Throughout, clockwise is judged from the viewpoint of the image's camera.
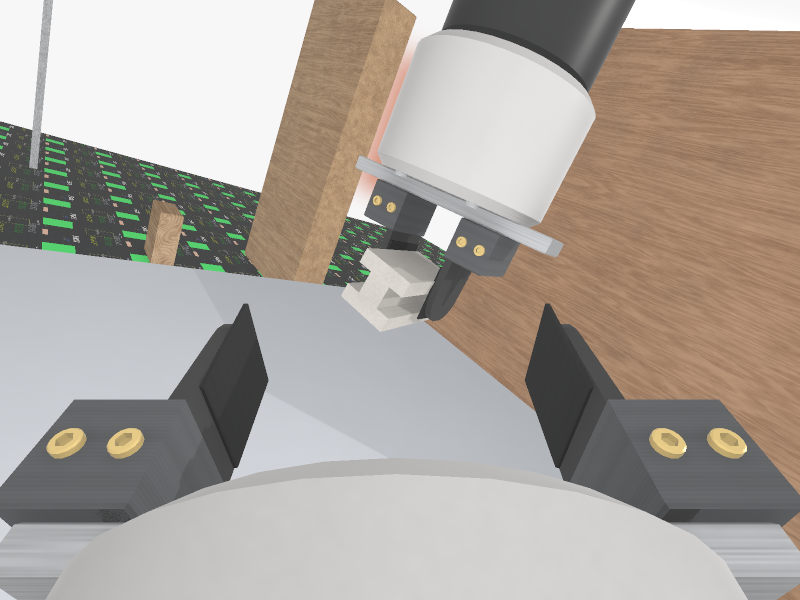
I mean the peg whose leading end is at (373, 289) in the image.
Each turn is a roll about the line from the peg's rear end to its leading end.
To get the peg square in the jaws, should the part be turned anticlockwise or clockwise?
Anticlockwise
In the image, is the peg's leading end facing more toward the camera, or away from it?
Toward
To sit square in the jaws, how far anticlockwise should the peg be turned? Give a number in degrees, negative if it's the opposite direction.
+9
